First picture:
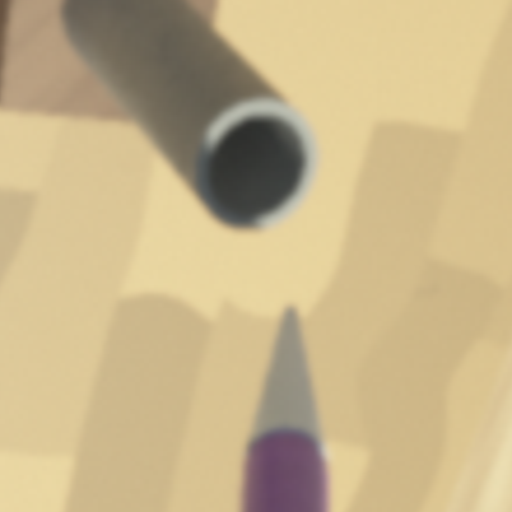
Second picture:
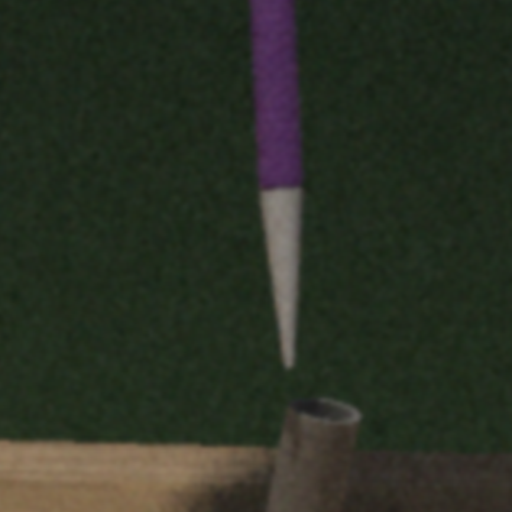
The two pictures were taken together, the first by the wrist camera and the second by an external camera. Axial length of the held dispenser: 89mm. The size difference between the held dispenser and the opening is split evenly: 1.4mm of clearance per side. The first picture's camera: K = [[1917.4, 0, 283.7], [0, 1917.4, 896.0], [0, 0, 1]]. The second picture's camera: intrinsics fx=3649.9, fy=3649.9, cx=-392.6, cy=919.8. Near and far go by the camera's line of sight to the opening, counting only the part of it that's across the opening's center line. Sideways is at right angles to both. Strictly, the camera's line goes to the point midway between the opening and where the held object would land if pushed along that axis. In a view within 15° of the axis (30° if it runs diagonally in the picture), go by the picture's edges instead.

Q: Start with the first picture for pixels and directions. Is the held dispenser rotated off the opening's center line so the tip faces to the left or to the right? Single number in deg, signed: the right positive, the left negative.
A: +16
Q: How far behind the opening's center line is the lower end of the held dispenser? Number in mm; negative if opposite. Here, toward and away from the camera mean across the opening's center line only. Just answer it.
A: +8.3
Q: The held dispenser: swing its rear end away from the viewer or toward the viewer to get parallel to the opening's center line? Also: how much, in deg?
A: 15° away
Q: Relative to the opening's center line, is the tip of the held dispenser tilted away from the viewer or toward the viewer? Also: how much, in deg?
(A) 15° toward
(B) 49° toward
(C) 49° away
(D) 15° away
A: D
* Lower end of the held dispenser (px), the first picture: (290, 311)
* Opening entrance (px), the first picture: (257, 167)
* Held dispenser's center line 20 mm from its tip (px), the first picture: (287, 411)
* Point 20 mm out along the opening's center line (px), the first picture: (336, 254)
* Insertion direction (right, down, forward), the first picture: [-0.35, -0.64, 0.68]
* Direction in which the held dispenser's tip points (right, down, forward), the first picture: [0.02, -0.66, 0.75]
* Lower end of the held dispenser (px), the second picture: (289, 367)
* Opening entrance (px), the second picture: (324, 410)
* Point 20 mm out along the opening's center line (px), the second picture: (347, 299)
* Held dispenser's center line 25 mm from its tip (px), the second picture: (282, 217)
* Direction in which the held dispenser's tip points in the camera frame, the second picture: [0.07, 0.99, 0.15]
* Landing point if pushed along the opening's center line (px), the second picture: (279, 416)
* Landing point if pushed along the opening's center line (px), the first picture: (257, 272)
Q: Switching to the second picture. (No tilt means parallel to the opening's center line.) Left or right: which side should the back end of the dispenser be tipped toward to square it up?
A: Right
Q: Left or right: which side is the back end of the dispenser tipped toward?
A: Left
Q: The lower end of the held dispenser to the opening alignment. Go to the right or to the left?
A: Right
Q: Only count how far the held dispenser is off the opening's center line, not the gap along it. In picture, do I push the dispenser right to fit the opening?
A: Yes
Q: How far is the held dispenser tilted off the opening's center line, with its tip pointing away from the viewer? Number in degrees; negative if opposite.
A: -17
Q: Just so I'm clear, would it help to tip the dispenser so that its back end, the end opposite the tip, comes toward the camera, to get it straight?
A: Yes
